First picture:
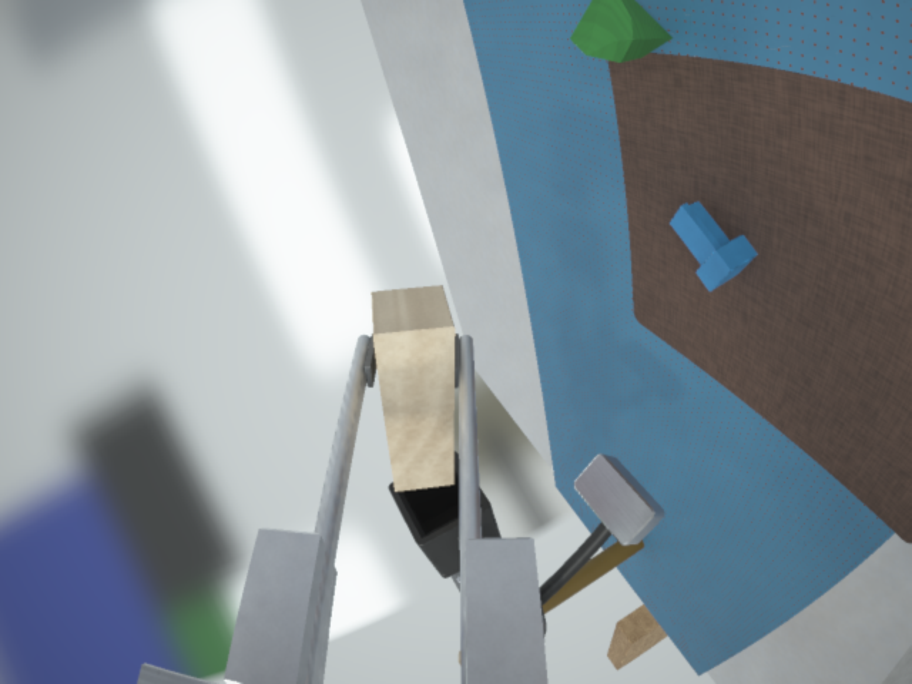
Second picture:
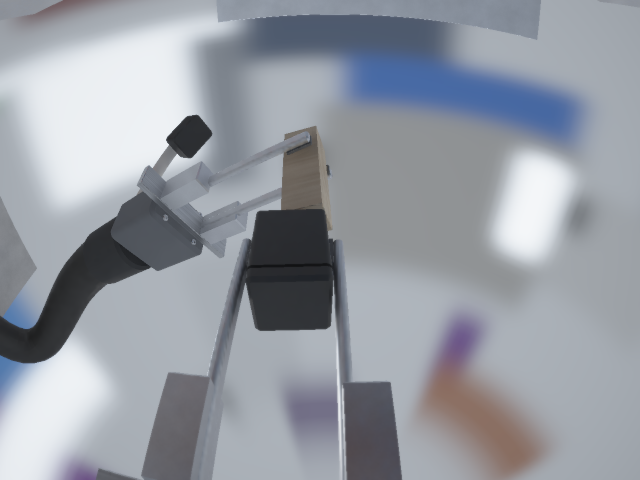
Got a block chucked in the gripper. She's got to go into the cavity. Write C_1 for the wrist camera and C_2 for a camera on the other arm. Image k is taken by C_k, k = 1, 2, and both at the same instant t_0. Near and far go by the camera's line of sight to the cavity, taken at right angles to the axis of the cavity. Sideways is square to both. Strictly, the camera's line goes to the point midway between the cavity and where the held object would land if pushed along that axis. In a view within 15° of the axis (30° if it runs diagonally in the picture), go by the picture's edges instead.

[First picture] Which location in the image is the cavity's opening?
[437, 495]
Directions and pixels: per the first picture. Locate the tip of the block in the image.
[420, 465]
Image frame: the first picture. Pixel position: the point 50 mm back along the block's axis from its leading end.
[414, 378]
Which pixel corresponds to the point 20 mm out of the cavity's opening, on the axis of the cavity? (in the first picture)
[426, 473]
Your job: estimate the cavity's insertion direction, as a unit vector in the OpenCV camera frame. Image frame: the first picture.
[0.19, 0.70, 0.69]
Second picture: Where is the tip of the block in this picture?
[307, 221]
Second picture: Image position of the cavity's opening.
[291, 237]
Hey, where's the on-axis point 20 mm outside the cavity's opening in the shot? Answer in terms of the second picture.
[292, 216]
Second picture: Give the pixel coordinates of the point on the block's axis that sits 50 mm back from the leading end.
[305, 166]
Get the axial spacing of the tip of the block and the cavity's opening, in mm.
14 mm
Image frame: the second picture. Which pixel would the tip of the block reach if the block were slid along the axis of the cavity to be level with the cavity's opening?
[308, 236]
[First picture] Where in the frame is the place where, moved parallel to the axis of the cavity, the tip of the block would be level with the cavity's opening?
[428, 481]
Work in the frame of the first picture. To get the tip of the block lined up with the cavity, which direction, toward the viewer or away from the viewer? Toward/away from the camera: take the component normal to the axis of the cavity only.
toward
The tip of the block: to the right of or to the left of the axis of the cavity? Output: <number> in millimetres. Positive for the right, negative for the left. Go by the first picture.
0
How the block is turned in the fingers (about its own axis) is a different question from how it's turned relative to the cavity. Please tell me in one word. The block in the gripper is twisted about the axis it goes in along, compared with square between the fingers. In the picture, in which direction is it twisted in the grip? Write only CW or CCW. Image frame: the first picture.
CCW
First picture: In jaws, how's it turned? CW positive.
-9.7°
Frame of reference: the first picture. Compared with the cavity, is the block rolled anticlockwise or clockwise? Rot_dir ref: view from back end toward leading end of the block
clockwise
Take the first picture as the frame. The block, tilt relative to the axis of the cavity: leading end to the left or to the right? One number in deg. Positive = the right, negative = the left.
-13.1
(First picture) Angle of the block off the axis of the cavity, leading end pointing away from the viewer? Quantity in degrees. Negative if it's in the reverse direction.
-0.7
